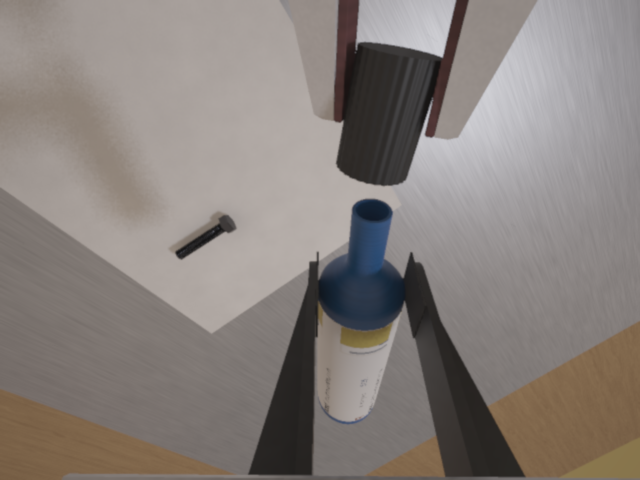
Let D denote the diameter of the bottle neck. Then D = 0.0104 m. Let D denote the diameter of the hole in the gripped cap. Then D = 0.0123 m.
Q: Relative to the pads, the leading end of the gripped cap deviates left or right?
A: left
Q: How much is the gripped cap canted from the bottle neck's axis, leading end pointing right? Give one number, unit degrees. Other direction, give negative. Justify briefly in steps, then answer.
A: Leading end at (371, 168)
20 mm back along its center line: (395, 74)
If it were straight, that would be at (383, 76)
The difference has a component of 11.8 px right
At about 5.3 px/mm, that's 11.8 / 5.3 = 2.2 mm
Its tail end leans asin(2.2 / 20) = 6° that way, so its leading end points left
So: -6
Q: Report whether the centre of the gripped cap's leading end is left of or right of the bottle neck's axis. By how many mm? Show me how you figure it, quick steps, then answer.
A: Leading end at (371, 168), bottle neck at (372, 210)
Gap along the axis ≈ 11.7 mm
Pushed straight on, it lands at (366, 208)
Its miss has a component of 6.1 px left
Scale that way ≈ 4.0 px/mm
Offset = 6.1 / 4.0 = 1.5 mm
So: 1.5 mm left
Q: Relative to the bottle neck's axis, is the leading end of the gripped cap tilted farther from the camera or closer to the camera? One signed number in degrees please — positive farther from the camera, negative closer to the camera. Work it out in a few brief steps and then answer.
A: Leading end at (371, 168)
20 mm back along its center line: (395, 74)
If it were straight, that would be at (383, 76)
The difference has a component of 5.3 px farther from the camera
At about 1.76 px/mm, that's 5.3 / 1.76 = 3.0 mm
Its tail end leans asin(3.0 / 20) = 9° that way, so its leading end points closer to the camera
So: -9
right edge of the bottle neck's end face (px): (393, 212)
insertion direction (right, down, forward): [0.00, 0.72, 0.69]
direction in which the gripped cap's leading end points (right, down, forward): [-0.14, 0.80, 0.59]
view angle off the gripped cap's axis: 67 degrees
